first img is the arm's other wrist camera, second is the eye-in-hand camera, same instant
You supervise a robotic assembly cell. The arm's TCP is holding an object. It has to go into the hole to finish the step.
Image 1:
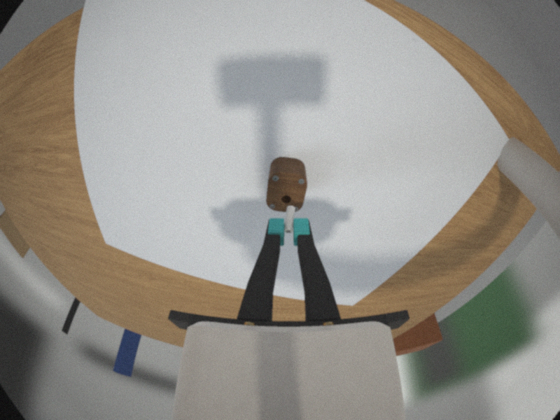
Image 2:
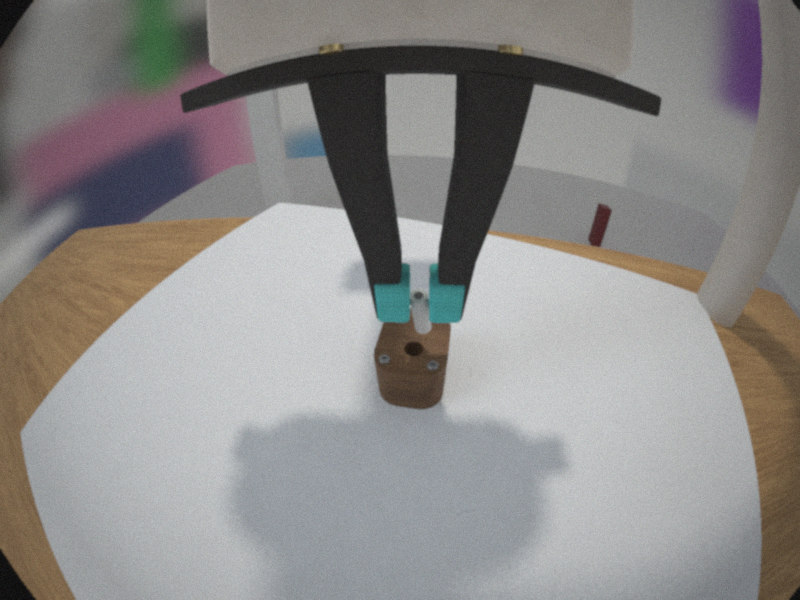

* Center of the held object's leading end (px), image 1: (290, 208)
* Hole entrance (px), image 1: (286, 199)
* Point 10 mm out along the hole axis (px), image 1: (286, 207)
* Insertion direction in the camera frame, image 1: [0.00, -0.64, 0.76]
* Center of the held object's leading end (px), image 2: (423, 326)
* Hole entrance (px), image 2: (413, 348)
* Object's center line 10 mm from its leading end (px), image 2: (421, 312)
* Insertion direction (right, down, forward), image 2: [0.01, 0.77, 0.64]
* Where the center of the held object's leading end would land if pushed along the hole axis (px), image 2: (422, 347)
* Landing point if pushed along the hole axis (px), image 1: (290, 198)
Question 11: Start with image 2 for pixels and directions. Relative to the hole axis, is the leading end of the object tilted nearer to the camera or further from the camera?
Further
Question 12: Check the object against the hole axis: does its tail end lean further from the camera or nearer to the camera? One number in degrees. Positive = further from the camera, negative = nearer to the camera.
-14
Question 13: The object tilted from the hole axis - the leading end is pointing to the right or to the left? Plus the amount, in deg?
6° right
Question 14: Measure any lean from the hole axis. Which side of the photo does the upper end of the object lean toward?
The left.
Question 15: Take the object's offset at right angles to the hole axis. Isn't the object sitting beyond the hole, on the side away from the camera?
Yes
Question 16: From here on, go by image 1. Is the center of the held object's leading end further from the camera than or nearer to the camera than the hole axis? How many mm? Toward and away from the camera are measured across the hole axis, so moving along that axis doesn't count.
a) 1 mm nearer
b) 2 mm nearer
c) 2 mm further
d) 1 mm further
a
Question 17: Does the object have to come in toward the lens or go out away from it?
out
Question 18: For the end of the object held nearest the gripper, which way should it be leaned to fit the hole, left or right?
right
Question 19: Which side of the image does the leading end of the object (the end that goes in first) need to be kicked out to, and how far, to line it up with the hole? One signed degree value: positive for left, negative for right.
6°
